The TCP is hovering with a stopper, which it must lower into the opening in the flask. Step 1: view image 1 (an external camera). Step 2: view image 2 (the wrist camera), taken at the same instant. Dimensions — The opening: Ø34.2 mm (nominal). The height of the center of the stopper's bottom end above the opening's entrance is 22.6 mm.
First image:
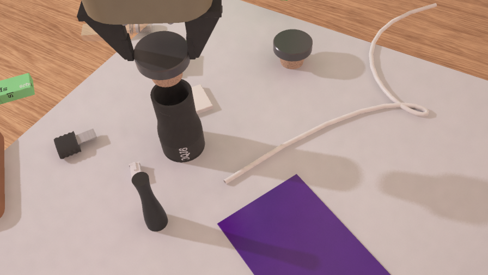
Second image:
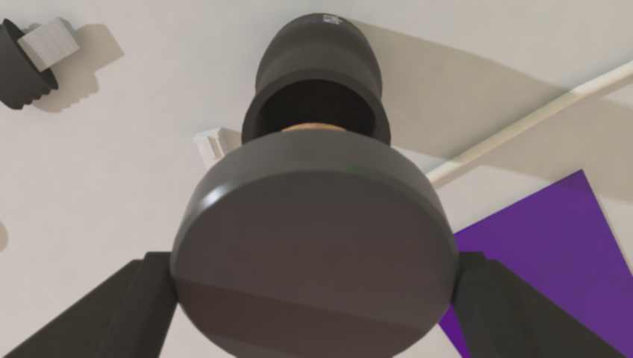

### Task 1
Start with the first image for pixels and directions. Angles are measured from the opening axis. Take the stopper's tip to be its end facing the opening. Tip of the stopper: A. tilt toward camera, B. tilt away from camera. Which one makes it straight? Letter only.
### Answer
A

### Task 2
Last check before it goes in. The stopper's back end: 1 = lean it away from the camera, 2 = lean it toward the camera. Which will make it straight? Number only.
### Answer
1
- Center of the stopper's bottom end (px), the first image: (167, 74)
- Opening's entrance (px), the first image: (171, 92)
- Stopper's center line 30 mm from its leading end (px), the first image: (161, 52)
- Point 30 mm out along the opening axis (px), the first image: (165, 68)
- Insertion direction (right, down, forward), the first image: [0.04, 0.63, 0.77]
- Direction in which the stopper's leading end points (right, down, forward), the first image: [0.01, 0.54, 0.84]
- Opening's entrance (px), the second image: (315, 143)
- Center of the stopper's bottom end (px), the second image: (314, 181)
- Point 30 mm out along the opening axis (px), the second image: (313, 196)
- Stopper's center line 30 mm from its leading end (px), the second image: (314, 277)
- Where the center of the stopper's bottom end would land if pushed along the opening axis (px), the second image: (316, 143)
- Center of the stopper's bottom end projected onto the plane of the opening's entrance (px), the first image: (171, 92)
